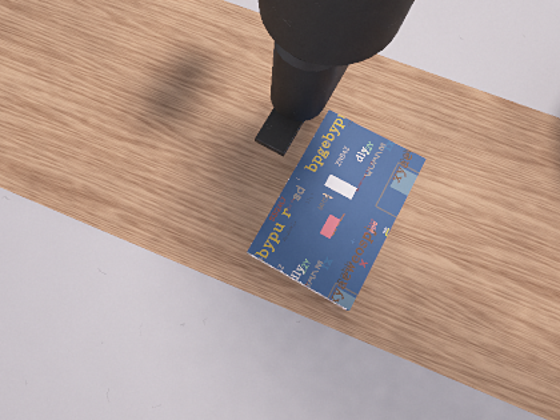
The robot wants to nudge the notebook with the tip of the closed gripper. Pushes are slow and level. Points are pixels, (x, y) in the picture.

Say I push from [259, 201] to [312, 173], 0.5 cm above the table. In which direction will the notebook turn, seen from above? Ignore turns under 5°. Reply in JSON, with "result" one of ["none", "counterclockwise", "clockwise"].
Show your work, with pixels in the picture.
In the picture, it goes mostly right.
The center of mass is at [337, 205].
The push's line passes above the center of mass.
Pushing right, above the center of mass, turns it clockwise.
Answer: {"result": "clockwise"}
